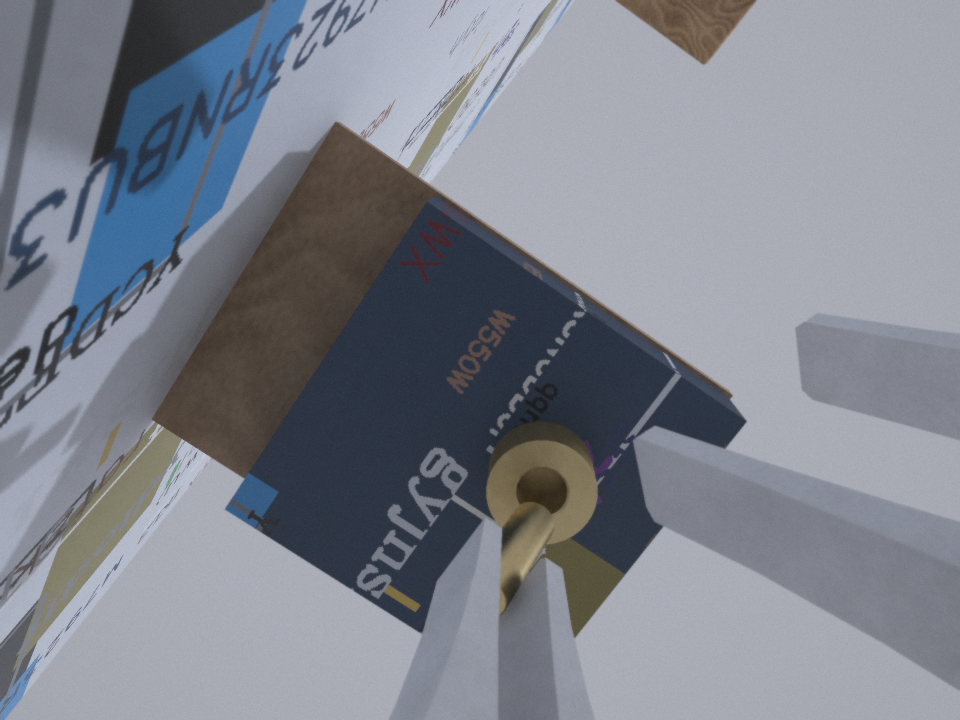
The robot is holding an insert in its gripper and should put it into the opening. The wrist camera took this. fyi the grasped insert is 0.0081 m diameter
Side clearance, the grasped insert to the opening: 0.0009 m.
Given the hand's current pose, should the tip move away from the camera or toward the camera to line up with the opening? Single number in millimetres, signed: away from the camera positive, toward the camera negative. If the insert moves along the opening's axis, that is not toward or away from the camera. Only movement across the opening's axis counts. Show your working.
Tip at (533, 521), opening at (541, 493)
Gap along the axis ≈ 7.6 mm
Pushed straight in, it lands at (533, 505)
Its miss has a component of 12.1 px away from the camera
Scale that way ≈ 4.89 px/mm
Offset = 12.1 / 4.89 = 2.5 mm
=> -2.5
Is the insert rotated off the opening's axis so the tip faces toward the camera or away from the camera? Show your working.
Tip at (533, 521)
10 mm back along its center line: (514, 550)
If it were straight, that would be at (534, 544)
The difference has a component of 6.5 px away from the camera
At about 5.32 px/mm, that's 6.5 / 5.32 = 1.2 mm
Its back end leans asin(1.2 / 10) = 7° that way, so its tip points toward the camera
=> Toward
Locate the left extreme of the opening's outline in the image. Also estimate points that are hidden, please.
(516, 493)
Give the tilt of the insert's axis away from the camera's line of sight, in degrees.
37°
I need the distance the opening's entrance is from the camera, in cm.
17.8 cm
